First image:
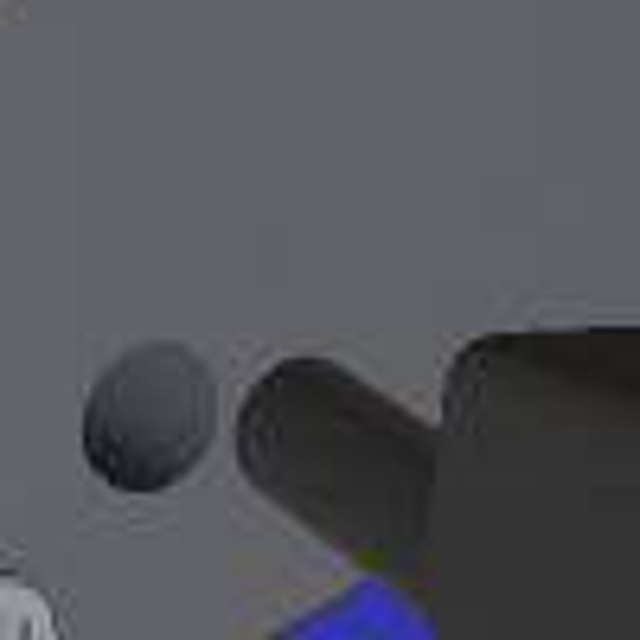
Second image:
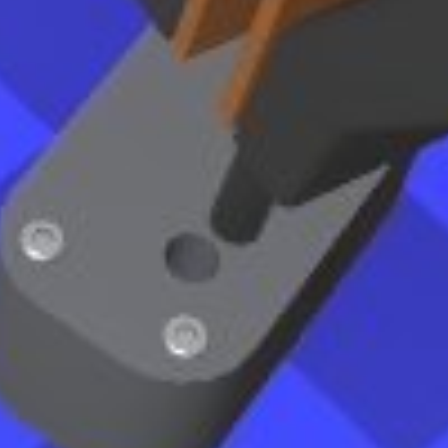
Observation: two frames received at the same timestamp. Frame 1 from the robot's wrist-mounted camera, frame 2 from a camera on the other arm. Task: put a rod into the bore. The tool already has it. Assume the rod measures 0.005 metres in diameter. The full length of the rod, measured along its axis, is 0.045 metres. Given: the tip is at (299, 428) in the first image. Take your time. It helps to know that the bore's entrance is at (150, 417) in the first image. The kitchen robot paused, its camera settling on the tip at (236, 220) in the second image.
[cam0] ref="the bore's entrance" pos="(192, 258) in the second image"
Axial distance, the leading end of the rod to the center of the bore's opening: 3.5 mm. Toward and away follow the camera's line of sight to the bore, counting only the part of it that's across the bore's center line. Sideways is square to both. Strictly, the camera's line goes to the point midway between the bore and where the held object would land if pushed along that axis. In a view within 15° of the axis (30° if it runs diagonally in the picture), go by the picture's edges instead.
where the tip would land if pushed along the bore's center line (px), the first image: (258, 406)
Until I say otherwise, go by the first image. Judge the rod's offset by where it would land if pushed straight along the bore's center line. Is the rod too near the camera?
No
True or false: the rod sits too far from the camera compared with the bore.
True
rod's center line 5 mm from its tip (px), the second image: (247, 195)
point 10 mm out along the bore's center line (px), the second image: (210, 203)
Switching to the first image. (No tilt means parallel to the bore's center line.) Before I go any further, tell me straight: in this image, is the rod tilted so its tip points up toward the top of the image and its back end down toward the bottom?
Yes
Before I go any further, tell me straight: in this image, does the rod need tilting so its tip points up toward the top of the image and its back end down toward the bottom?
No
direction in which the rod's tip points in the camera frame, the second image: [-0.06, 0.58, 0.81]
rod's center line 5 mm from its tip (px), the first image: (357, 468)
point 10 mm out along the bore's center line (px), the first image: (264, 482)
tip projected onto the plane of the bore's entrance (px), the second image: (229, 239)
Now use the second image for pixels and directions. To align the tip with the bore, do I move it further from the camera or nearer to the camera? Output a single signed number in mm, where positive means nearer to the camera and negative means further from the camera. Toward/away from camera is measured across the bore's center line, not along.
+3.3
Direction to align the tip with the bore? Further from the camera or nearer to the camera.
nearer
